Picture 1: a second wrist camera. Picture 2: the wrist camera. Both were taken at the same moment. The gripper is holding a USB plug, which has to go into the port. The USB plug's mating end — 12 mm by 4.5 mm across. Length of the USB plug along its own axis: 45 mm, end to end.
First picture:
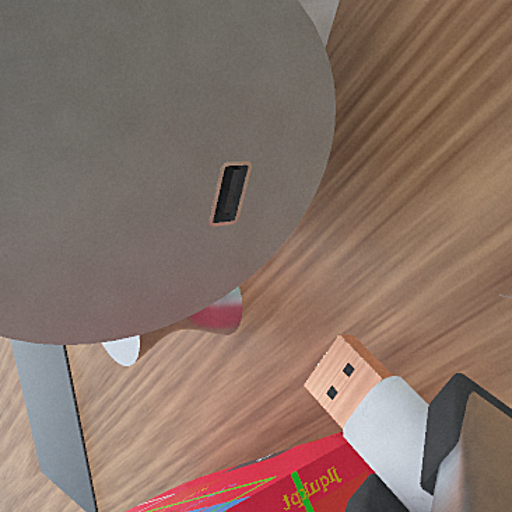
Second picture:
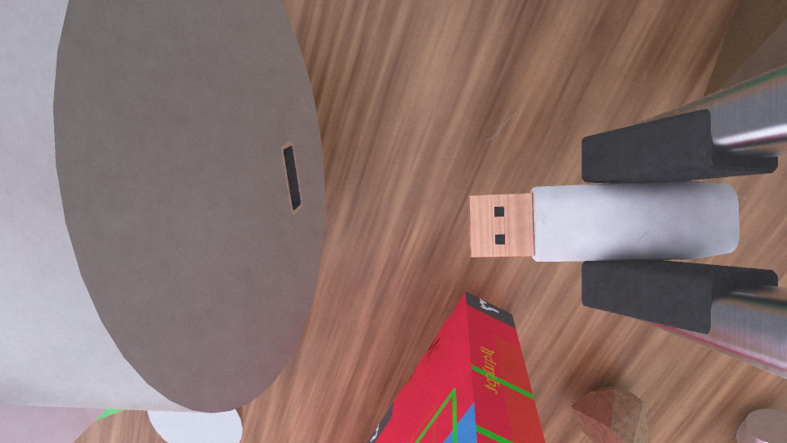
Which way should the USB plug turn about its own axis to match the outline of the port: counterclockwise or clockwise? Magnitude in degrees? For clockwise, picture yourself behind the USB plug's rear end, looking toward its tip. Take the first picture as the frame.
20 degrees counterclockwise

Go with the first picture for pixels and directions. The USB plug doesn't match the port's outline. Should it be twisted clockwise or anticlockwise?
anticlockwise

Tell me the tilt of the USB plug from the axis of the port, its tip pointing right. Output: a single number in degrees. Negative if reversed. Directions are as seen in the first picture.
0

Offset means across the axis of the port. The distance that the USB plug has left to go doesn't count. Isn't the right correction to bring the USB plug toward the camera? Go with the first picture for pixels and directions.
Yes

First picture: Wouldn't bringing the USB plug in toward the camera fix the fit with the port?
Yes
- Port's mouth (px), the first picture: (230, 194)
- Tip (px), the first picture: (328, 359)
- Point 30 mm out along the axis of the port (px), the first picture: (331, 294)
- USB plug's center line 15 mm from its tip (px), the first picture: (382, 417)
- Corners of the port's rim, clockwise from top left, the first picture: (225, 165), (248, 164), (234, 220), (212, 223)
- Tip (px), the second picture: (469, 226)
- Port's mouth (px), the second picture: (292, 178)
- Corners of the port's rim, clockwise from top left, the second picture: (282, 149), (291, 144), (301, 203), (292, 211)
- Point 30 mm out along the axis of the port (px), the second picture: (442, 172)
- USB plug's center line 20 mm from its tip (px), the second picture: (576, 223)
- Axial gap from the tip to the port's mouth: 34.9 mm
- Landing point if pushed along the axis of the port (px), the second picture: (299, 230)
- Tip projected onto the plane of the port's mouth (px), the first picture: (216, 242)

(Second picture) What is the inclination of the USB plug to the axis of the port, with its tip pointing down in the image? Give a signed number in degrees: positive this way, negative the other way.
1

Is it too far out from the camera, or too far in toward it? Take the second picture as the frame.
Too far out from the camera, 2.9 mm.
